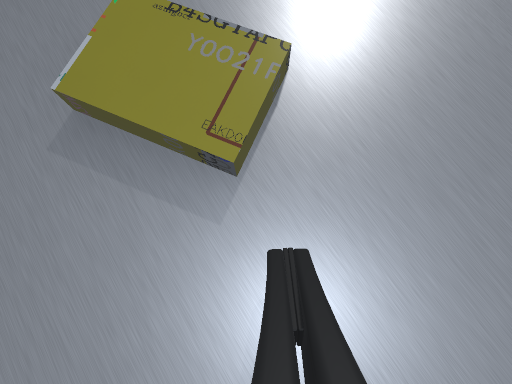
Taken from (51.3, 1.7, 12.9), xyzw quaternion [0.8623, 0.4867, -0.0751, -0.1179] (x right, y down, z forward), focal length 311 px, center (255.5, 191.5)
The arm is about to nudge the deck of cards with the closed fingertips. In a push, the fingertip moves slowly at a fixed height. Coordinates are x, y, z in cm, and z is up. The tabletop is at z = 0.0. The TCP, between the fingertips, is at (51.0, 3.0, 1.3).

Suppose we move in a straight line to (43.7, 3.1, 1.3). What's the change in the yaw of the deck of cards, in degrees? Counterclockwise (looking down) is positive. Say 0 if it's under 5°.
0
